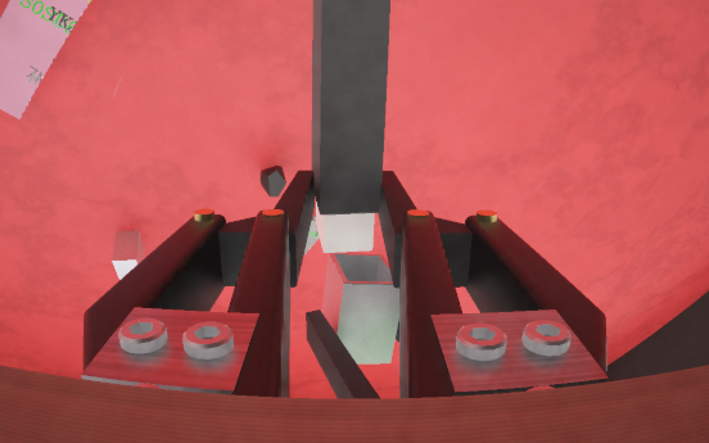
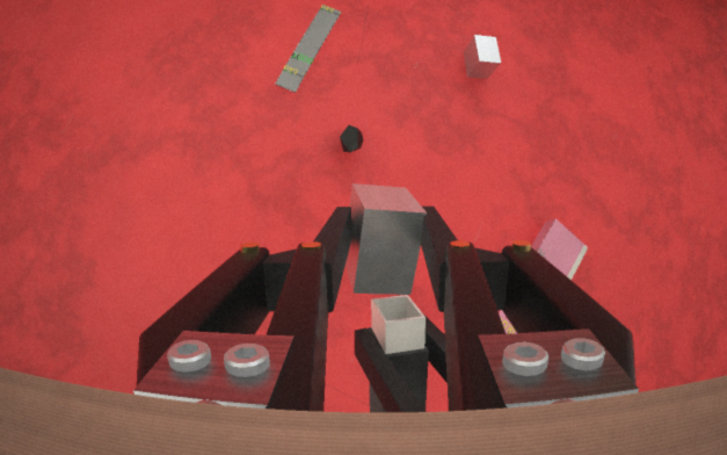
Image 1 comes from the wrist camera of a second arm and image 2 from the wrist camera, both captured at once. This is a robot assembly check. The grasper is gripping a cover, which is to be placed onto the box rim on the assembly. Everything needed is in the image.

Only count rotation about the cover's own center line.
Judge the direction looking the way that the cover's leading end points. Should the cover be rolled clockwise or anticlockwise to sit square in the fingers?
Clockwise
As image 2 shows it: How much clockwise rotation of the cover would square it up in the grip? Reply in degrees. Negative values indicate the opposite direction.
12
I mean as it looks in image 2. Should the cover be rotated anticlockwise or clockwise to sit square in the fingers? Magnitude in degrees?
12° clockwise
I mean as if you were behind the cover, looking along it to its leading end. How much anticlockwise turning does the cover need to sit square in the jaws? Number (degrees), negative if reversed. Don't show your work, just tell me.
-12
